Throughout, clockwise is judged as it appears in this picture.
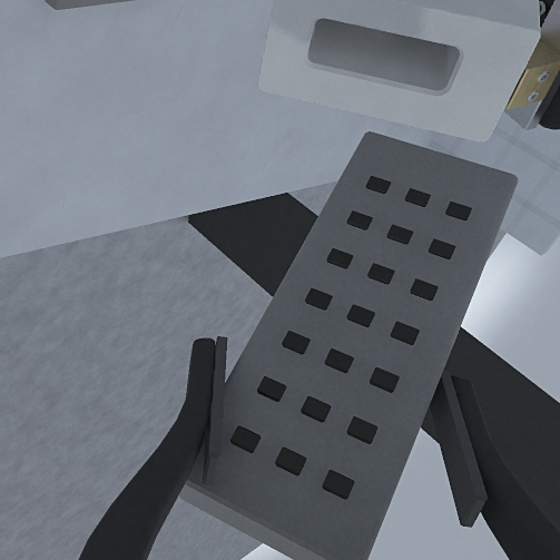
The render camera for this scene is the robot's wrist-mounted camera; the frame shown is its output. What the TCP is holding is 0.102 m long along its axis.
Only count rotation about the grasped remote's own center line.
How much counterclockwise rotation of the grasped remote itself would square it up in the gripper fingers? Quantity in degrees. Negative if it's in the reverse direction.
-10
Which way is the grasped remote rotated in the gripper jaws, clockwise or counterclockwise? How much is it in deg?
Counterclockwise, 10°
